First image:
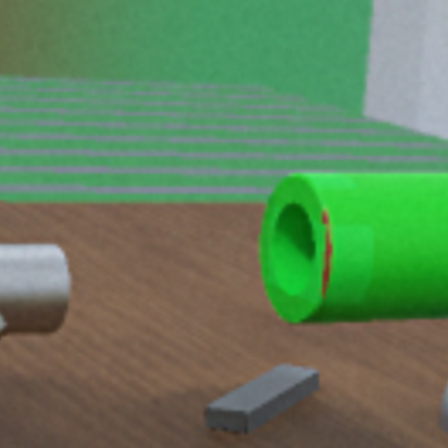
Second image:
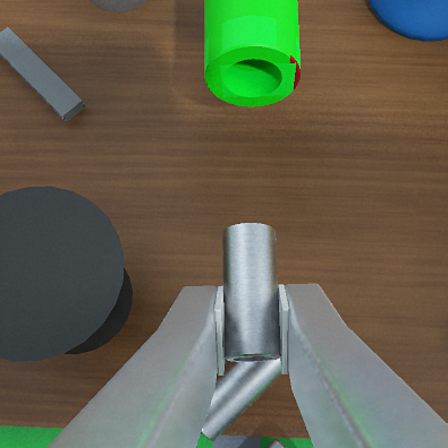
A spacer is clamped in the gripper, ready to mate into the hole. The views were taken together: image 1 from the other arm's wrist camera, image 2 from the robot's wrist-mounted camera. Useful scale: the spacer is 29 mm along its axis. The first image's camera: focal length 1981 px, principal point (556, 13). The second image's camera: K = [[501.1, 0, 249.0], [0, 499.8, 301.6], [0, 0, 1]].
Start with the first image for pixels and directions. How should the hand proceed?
Shift the spacer 4.9 mm up in the image and 2.8 mm towards the camera. Then slide it straight in.
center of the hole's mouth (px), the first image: (292, 248)
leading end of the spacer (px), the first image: (52, 288)
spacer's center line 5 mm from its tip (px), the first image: (18, 289)
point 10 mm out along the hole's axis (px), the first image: (232, 249)
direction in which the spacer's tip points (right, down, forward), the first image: [0.81, 0.06, 0.59]
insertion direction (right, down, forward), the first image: [0.82, 0.05, 0.58]
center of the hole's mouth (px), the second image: (252, 79)
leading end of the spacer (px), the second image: (248, 233)
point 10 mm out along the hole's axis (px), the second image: (253, 117)
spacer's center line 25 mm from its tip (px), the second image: (252, 339)
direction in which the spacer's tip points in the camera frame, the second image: [-0.03, -0.97, 0.22]
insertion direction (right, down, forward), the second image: [-0.02, -0.98, 0.21]
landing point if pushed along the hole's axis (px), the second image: (245, 93)
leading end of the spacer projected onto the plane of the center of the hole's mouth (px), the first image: (284, 281)
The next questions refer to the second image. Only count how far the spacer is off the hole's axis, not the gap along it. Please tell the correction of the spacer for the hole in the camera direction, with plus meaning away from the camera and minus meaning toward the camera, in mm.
-5.4 mm
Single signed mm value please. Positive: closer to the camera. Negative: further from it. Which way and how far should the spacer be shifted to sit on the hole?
5.4
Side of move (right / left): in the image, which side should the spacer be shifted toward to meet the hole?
Right
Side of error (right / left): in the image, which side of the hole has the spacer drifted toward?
Left
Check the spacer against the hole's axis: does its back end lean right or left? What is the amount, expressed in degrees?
right, 1°
